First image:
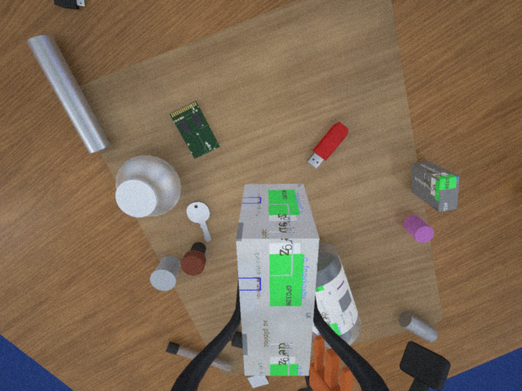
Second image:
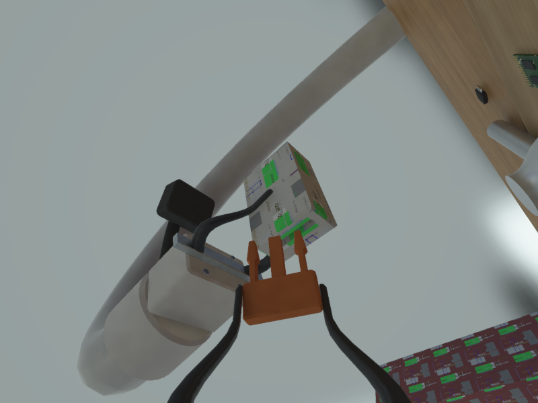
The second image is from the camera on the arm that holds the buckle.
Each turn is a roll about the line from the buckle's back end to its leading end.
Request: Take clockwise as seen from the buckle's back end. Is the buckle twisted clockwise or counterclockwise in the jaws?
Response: Counterclockwise

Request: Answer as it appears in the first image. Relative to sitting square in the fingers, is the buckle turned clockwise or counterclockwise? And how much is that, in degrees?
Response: Clockwise, 13.9°

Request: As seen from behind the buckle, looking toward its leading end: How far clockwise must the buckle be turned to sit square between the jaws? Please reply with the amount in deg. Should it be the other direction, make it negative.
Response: +13.9
